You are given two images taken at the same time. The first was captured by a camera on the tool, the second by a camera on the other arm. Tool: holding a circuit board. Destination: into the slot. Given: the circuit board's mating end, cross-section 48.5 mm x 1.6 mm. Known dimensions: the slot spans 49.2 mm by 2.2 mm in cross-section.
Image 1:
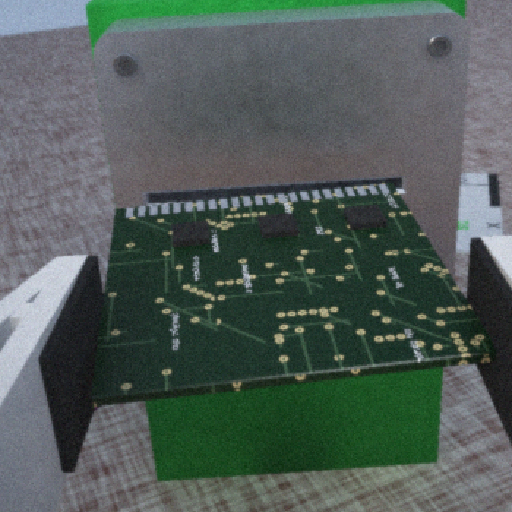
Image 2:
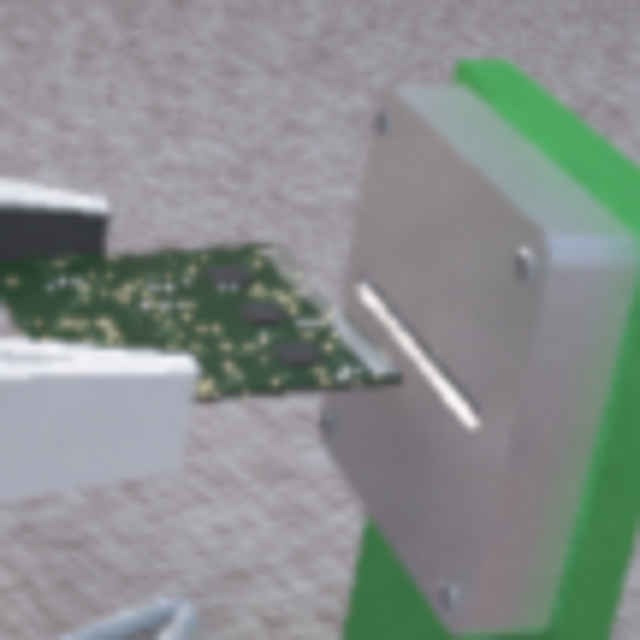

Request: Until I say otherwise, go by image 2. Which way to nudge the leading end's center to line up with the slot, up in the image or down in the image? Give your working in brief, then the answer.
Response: Leading end at [336, 309], slot at [413, 343]
Gap along the axis ≈ 12.1 mm
Pushed straight in, it lands at [409, 309]
Its miss has a component of 33.4 px up in the image
Scale that way ≈ 6.55 px/mm
Offset = 33.4 / 6.55 = 5.1 mm
Answer: down

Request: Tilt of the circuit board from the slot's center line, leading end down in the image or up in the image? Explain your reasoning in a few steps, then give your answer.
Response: Leading end at [336, 309]
50 mm back along its center line: [21, 333]
If it were straight, that would be at [16, 308]
The difference has a component of 25.6 px down in the image
At about 6.9 px/mm, that's 25.6 / 6.9 = 3.7 mm
Its tail end leans asin(3.7 / 50) = 4° that way, so its leading end points up in the image
Answer: up

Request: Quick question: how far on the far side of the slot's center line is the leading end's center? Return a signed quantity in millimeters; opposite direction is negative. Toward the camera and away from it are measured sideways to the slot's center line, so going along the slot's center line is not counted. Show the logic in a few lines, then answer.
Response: Image 2: leading end at [336, 309], slot at [413, 343]
Image 1: leading end at [256, 199], slot at [275, 192]
Let g be the gap along the axis, d the offset away from image 2's camera, and s the offset downward in image 2
s ≈ -5.1 mm
In image 2 it looks 11.7 mm out along the axis: 0.92 g + 0.4 d = 11.7
In image 1 it looks -3.5 mm across the axis (right is positive): -0.93 d + 0.36 s = -3.5
Solving: g = 11.9 mm, d = 1.8 mm
Answer: 1.8

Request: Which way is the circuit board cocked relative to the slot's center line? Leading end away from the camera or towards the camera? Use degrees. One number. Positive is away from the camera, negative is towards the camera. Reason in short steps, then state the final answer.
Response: If it were straight, the circuit board would be seen about 68° from end-on
It's seen about 66° from end-on
Its tail end leans 68 - 66 = 2° towards the camera, so its leading end points away from the camera
Answer: 2

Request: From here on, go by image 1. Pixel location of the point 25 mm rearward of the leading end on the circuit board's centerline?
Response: [273, 271]

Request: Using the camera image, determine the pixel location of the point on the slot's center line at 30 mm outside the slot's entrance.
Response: [284, 265]

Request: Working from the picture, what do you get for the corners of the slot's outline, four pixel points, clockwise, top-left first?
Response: [145, 194], [403, 179], [402, 189], [147, 205]

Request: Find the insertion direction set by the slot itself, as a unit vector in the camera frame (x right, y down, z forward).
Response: [-0.04, -0.44, 0.90]

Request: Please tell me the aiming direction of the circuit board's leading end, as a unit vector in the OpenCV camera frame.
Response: [-0.12, -0.48, 0.87]

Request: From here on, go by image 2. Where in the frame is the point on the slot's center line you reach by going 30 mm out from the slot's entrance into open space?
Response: [227, 343]

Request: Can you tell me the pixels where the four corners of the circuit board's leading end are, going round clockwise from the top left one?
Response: [277, 243], [403, 373], [401, 383], [276, 252]

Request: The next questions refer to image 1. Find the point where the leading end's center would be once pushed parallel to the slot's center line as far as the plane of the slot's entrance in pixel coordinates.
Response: [254, 174]

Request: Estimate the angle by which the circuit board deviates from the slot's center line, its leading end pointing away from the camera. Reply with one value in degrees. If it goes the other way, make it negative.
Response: -3

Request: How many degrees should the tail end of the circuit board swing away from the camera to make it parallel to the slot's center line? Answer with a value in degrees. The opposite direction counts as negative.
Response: -3
